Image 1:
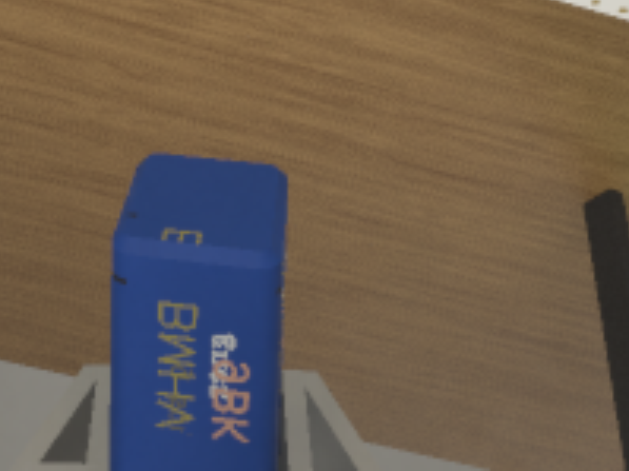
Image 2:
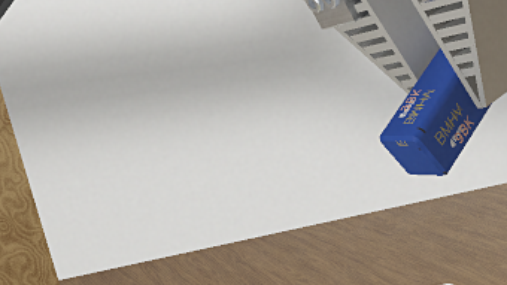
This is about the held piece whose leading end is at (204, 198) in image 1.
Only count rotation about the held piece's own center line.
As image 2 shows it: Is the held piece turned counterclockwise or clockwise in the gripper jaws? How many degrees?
clockwise, 7 degrees
